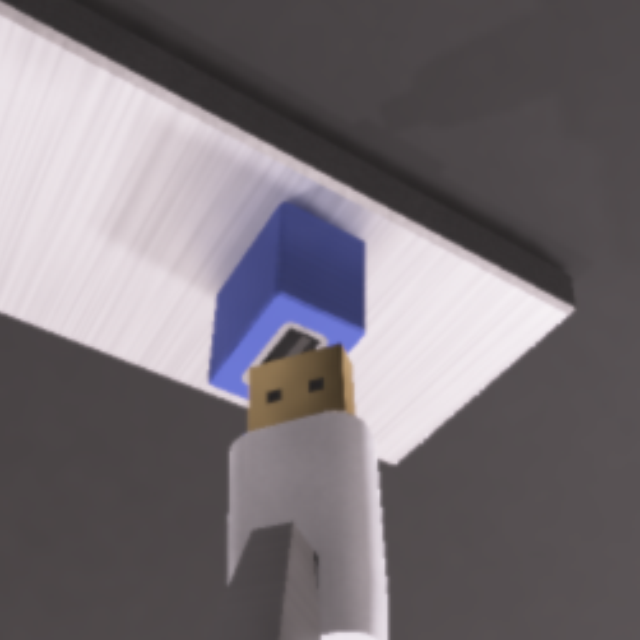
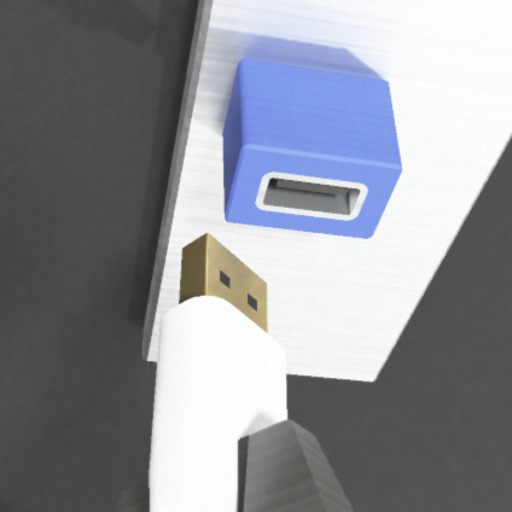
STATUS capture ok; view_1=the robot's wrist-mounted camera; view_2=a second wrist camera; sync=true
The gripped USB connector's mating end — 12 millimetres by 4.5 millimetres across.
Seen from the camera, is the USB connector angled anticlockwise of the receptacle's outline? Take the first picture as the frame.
No

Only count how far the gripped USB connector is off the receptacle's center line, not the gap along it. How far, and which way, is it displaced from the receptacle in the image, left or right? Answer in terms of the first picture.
2.2 mm right

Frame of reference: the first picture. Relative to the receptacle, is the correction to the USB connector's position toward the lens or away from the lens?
Away from the lens

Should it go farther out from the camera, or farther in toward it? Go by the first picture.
Farther out from the camera, 11.4 mm.

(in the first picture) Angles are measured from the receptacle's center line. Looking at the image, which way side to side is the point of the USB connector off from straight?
Left

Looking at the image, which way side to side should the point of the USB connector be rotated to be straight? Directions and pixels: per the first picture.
Right
